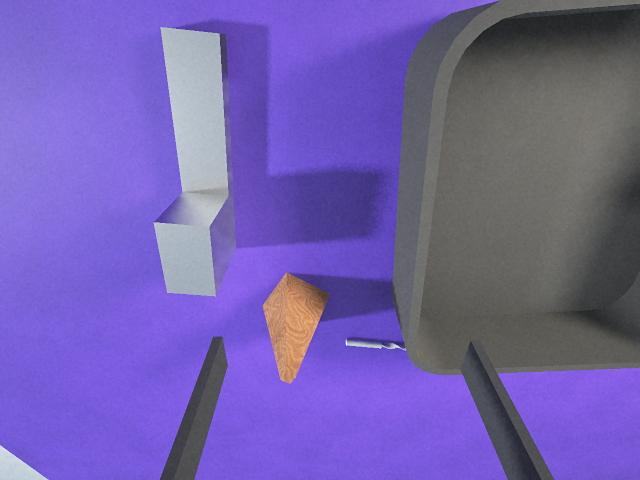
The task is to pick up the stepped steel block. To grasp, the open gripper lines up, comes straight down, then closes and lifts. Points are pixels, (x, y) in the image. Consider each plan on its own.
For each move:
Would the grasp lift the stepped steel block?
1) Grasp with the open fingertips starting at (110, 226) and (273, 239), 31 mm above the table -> Yes
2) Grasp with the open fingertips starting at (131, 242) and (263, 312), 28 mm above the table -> No
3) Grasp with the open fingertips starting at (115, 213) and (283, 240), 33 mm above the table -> Yes
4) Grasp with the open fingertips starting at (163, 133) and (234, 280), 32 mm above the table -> Yes
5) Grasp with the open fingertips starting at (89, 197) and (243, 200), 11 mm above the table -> Yes
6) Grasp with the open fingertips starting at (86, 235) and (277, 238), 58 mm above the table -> No
